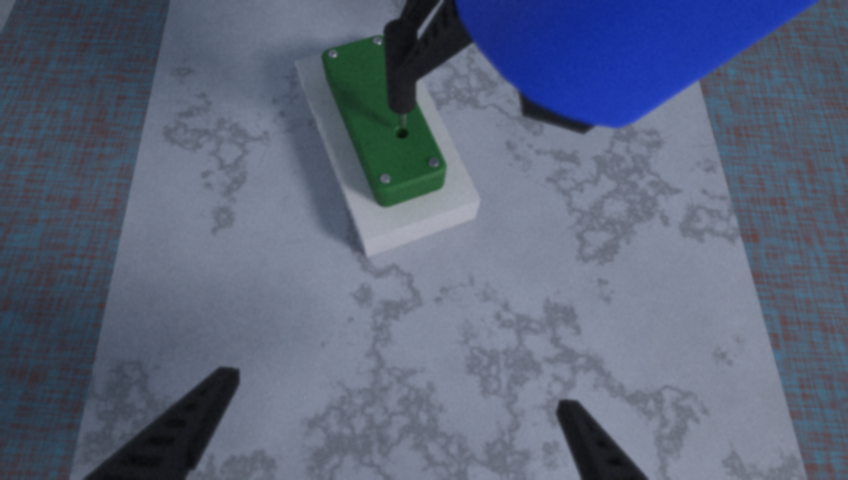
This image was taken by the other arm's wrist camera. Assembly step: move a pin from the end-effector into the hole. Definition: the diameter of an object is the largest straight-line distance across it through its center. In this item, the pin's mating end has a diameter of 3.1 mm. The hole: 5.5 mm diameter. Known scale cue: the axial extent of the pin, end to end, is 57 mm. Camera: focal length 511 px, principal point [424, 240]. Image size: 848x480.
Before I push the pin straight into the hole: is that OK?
Yes. It's lined up and straight, so push it straight in.
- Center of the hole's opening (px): [401, 132]
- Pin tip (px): [402, 128]
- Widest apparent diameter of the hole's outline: 13 px
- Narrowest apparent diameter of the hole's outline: 11 px
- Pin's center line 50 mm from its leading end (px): [400, 43]
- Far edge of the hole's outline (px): [401, 127]
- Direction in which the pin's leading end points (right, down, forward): [-0.03, 0.37, 0.93]
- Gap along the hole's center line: 3.1 mm
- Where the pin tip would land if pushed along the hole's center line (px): [402, 132]
